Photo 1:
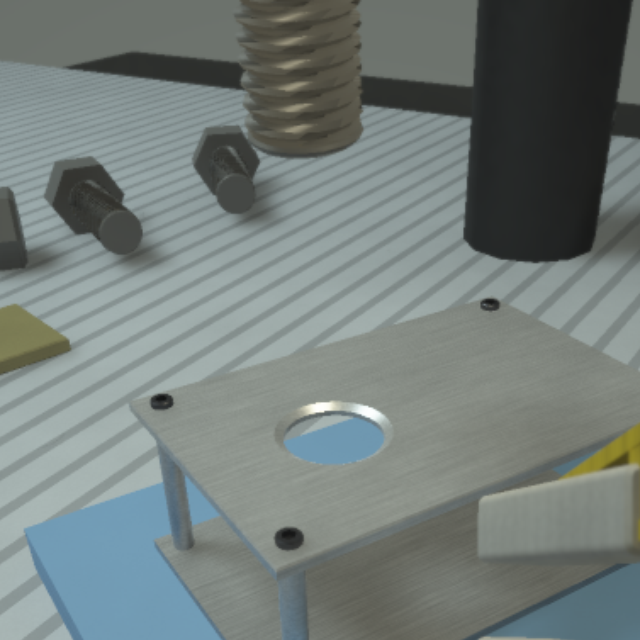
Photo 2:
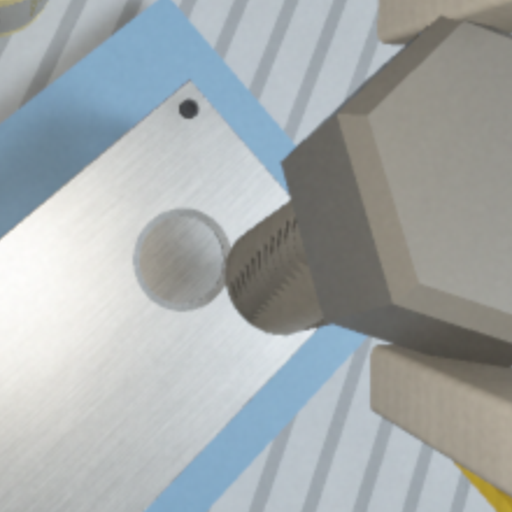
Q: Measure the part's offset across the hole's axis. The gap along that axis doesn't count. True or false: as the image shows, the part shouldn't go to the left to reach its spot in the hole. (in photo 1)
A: True

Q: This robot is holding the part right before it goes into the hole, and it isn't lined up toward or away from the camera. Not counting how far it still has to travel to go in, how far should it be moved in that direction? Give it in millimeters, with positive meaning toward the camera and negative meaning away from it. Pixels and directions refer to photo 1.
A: +4.9 mm

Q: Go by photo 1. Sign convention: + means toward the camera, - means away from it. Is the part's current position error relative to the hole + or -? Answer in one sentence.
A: The error is -.

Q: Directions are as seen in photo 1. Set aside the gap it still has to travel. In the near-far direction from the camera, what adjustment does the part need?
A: Move it nearer the camera.

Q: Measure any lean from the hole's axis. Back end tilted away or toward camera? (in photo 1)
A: toward
